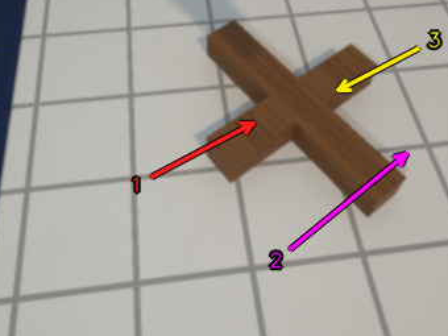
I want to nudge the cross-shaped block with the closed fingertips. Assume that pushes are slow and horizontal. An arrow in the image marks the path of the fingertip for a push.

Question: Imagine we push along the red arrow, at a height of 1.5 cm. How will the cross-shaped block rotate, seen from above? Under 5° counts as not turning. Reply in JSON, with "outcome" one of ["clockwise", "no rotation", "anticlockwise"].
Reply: {"outcome": "no rotation"}
